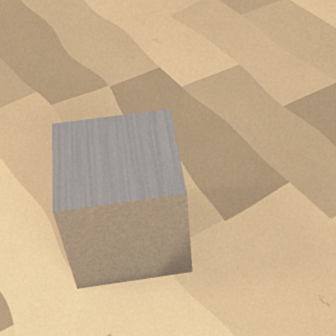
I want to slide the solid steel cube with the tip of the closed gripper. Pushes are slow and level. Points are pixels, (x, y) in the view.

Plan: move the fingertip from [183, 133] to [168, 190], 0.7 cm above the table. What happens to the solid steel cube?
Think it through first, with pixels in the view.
In the view, it goes mostly down.
The center of mass is at [123, 199]. Projected to the push's height, it's at [128, 224].
The push's line passes right of the center of mass.
Pushing down, right of the center of mass, turns it clockwise.
Answer: It slides, and turns clockwise by about 10° (seen from above).
